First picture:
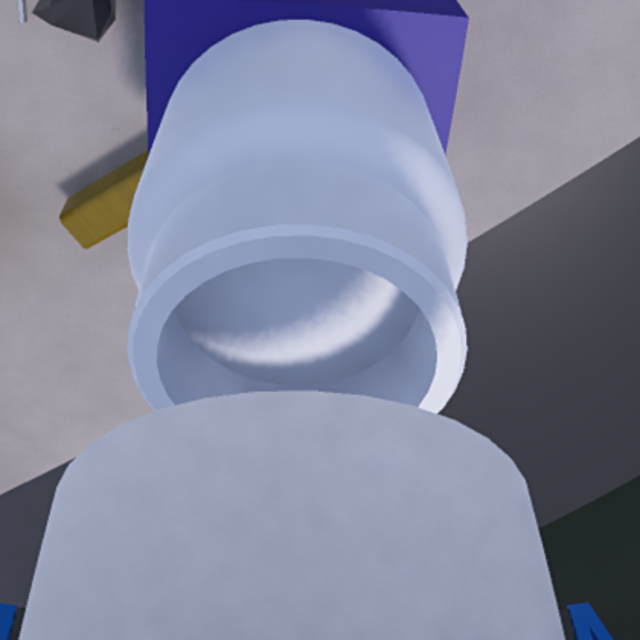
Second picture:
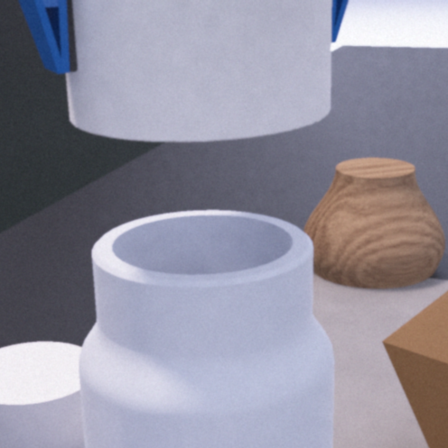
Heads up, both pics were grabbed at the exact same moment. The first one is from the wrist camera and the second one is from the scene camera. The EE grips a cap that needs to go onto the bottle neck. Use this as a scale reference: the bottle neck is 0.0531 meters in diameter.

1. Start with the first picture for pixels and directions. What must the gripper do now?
It's lined up and straight, so slide it straight on.
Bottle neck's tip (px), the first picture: (296, 370)
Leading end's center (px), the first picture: (292, 547)
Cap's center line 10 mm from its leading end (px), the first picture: (292, 618)
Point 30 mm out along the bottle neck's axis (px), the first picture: (296, 536)
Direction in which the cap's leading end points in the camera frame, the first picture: [0.00, -0.53, 0.85]
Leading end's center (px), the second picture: (199, 111)
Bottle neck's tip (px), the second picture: (202, 242)
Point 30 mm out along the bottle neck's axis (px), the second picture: (198, 119)
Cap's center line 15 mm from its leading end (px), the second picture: (197, 45)
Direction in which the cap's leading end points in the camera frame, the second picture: [0.04, 0.93, 0.36]
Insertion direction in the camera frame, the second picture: [0.03, 0.93, 0.36]
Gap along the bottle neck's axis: 31.7 mm
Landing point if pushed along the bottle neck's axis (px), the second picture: (204, 241)
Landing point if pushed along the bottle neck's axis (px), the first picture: (293, 370)

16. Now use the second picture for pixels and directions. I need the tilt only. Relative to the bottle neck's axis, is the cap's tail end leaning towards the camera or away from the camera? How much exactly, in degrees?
0°
